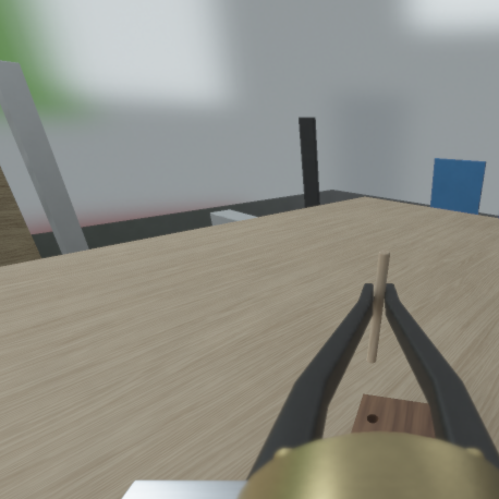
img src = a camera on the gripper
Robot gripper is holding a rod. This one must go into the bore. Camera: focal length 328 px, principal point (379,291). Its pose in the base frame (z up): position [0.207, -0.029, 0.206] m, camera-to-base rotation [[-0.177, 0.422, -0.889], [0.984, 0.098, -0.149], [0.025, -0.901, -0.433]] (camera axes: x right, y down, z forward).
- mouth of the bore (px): (372,418)
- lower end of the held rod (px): (371,360)
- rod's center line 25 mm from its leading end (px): (375,324)
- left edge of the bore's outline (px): (367,418)
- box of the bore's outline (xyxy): [367, 414, 378, 422]
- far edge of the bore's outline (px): (372,414)
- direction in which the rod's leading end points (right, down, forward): [-0.11, 0.88, 0.47]
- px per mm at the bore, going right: 1.6
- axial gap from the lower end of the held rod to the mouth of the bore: 42.6 mm
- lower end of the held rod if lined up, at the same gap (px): (373,363)
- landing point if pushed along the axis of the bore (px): (370,415)
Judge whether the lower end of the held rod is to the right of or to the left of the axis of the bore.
left
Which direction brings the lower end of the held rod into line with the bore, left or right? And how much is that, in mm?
right, 1.5 mm
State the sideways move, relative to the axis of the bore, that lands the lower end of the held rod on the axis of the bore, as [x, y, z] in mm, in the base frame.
[1.9, 1.9, 0.0]
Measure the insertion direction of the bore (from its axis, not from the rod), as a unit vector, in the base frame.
[0.00, 0.00, -1.00]
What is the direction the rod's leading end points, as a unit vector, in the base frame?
[-0.02, -0.09, -1.00]
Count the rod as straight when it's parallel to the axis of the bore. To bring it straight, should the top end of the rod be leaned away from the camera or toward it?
Lean it 2 degrees away from the camera.
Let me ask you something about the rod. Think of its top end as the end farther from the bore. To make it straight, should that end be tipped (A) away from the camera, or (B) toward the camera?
A
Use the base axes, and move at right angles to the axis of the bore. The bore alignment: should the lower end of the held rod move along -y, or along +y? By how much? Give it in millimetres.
+y, 1.9 mm
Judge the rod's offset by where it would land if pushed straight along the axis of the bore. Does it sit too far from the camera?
Yes.
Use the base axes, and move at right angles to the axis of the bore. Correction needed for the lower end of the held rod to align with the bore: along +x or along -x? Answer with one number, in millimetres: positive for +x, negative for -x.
+1.9
